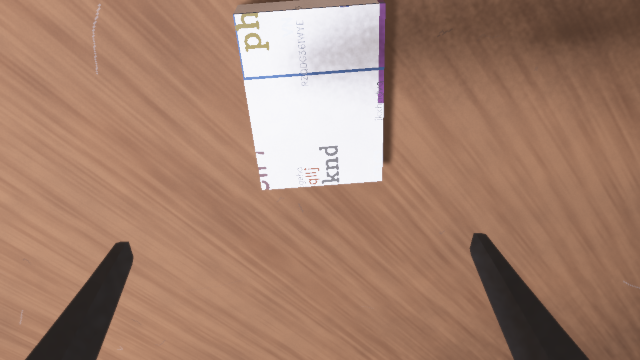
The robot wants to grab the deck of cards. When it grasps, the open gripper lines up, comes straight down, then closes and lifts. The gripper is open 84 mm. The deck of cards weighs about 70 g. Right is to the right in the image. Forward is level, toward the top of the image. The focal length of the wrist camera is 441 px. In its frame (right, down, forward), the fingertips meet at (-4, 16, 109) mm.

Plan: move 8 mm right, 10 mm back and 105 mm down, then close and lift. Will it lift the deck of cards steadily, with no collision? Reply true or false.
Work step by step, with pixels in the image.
Open fingertips: (226, 106) and (409, 103)
Their height above the table: 13 mm
Way in: clear.
The fingers overlap it by 4 mm from their tips.
Width at the pads: 60 mm
Once gripped, the pads press on it head-on.
Weight: about 70 g
Center of mass: (315, 100), 1 mm horizontally from the middle of where it's gripped
The pads can hold that.
Answer: true
